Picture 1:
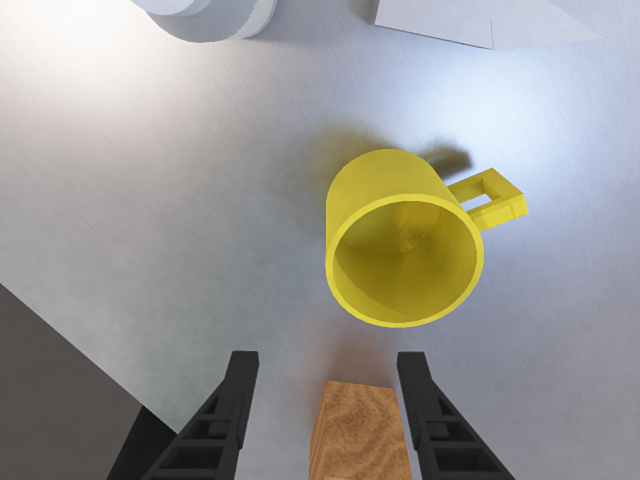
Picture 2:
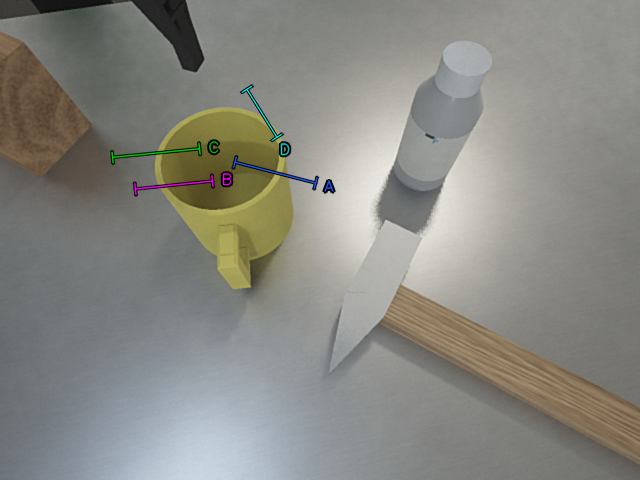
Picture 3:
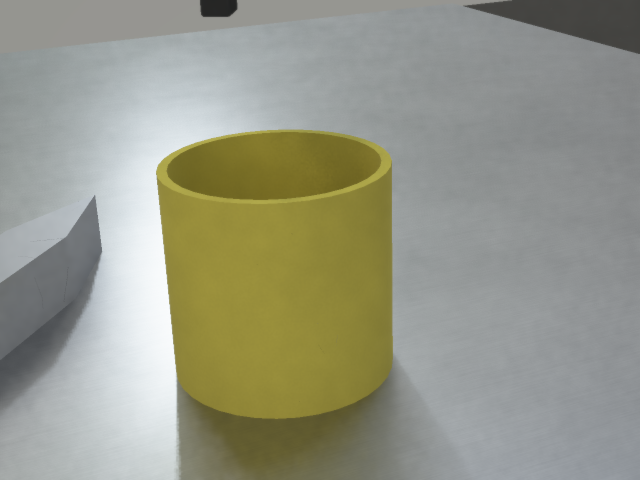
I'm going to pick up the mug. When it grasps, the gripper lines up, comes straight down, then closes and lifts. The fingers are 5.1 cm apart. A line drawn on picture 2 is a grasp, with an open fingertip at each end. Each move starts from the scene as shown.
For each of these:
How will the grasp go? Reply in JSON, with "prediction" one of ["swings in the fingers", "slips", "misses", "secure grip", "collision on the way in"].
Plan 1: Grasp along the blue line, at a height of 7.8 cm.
{"prediction": "misses"}
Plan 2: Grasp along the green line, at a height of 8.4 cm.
{"prediction": "misses"}
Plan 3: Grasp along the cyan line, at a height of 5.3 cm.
{"prediction": "collision on the way in"}
